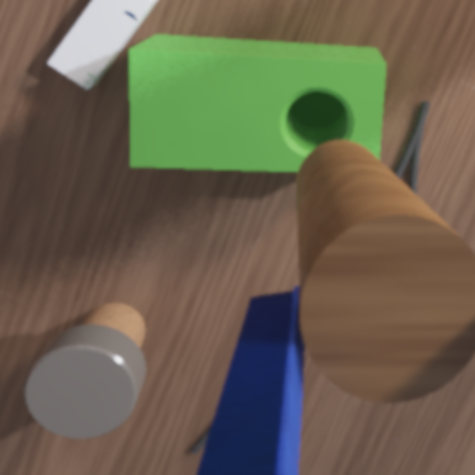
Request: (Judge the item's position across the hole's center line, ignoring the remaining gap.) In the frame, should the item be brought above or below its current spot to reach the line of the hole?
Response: Below

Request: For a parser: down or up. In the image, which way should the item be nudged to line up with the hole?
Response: down

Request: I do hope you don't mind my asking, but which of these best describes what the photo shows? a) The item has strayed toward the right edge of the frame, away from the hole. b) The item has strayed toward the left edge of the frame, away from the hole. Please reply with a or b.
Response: a

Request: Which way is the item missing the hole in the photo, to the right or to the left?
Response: It's missing it to the right.

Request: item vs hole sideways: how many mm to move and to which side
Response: 5.9 mm, left

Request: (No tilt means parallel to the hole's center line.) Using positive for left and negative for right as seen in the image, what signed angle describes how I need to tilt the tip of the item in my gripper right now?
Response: -2°

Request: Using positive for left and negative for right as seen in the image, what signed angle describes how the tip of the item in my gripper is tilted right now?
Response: 2°

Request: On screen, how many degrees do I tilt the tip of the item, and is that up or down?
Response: 11°, up
